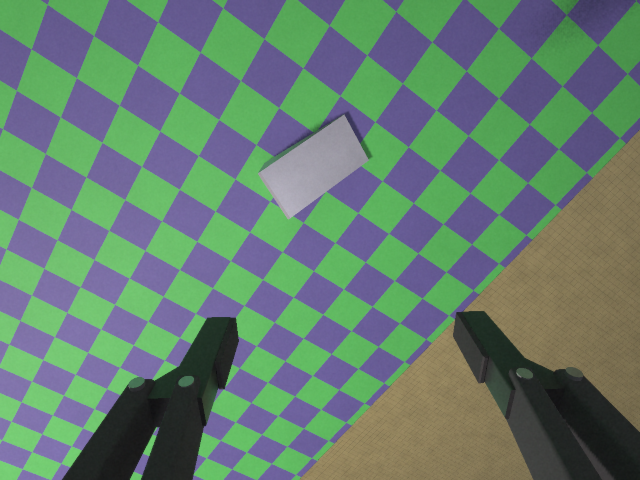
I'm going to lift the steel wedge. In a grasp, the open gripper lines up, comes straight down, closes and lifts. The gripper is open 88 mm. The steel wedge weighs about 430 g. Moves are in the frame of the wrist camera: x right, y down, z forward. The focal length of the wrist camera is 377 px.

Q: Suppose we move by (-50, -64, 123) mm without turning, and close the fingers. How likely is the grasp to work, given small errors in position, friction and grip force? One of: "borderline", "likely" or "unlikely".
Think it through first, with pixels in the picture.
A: Open fingertips: (206, 201) and (326, 199)
Their height above the table: 25 mm
Way in: clear.
The fingers overlap it by 12 mm from their tips.
They meet a corner or a slope.
That's too steep for friction to hold.
Answer: unlikely
